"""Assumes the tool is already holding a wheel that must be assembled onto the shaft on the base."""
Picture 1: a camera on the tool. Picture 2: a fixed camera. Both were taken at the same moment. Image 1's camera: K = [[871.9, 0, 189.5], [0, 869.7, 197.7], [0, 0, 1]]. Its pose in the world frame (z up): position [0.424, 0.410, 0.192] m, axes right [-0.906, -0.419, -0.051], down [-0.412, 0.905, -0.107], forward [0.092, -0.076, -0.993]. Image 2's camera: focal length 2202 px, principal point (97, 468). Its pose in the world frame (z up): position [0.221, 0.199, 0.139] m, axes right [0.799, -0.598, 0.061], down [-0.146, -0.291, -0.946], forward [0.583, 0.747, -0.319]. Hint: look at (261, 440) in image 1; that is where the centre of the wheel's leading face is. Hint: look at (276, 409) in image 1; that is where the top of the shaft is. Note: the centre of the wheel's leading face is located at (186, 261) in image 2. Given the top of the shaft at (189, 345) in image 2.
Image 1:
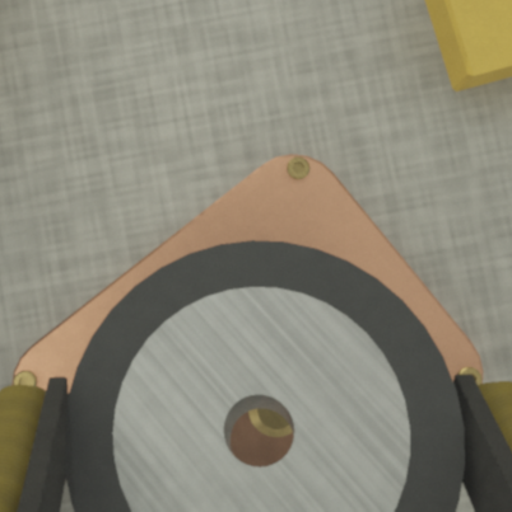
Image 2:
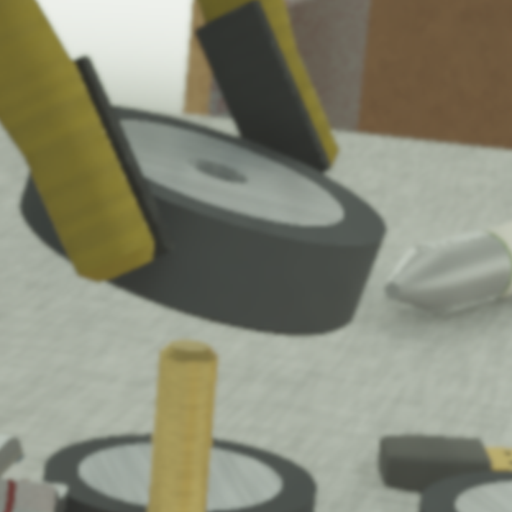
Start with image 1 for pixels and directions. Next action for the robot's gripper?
Swing the wheel's rear end 3.1° to the right and 14.5° toward the bottom of the picture, pivoting on its leading end. Shift the wheel 2.5 mm to the right and 2.7 mm toward the top of the picture. Then push it straight on.
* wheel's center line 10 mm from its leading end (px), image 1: (259, 433)
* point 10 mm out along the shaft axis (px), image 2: (195, 274)
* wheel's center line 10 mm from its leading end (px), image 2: (209, 194)
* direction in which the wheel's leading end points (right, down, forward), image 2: [-0.30, 0.88, 0.37]
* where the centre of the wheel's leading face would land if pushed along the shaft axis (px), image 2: (180, 337)
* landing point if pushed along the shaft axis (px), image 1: (259, 428)
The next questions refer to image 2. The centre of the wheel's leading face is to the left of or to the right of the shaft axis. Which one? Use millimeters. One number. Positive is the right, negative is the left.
-1.4
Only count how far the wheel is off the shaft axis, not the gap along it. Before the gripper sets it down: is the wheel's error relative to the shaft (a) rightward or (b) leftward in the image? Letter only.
b
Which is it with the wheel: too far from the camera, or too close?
Too far from the camera, 3.4 mm.
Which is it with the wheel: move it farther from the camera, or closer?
Move it closer to the camera, 3.4 mm.
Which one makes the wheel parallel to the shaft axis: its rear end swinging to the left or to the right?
left
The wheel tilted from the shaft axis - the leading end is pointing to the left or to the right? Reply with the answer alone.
left
